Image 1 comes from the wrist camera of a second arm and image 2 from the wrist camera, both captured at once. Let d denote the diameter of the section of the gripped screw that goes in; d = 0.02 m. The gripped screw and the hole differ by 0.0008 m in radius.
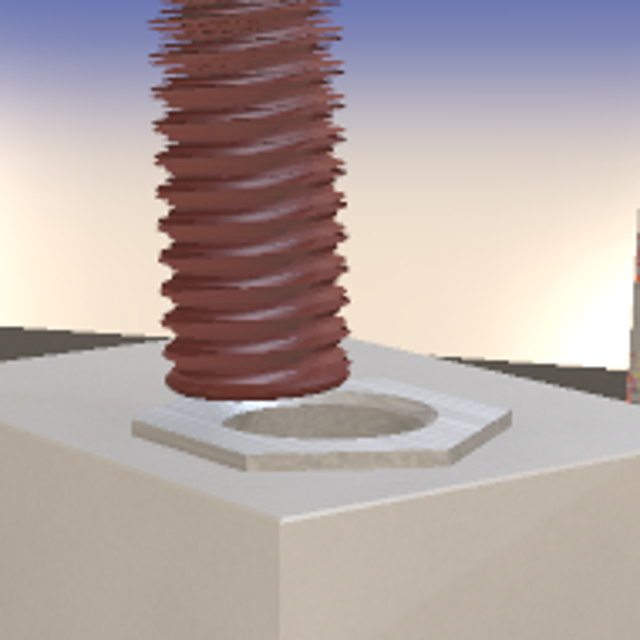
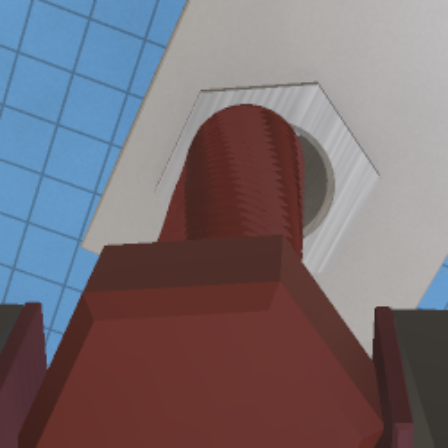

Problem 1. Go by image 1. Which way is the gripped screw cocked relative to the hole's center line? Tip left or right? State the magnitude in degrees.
2° right
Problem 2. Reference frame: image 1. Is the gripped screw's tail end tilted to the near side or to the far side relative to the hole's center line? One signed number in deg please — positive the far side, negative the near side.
0
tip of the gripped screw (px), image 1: (257, 383)
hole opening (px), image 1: (323, 413)
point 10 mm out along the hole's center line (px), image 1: (324, 317)
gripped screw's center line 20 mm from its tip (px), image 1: (250, 185)
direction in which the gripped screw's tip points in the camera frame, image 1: [0.05, 0.92, 0.38]
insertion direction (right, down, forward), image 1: [0.01, 0.92, 0.38]
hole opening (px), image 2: (267, 185)
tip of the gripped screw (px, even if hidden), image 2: (246, 158)
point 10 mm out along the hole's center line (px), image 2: (266, 205)
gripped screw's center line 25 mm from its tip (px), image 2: (239, 203)
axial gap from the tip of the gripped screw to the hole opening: 0.0032 m
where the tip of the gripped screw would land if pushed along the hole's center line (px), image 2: (247, 152)
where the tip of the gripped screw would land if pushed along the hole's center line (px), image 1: (257, 414)
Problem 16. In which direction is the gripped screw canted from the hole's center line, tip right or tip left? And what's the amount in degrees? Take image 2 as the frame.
1° right
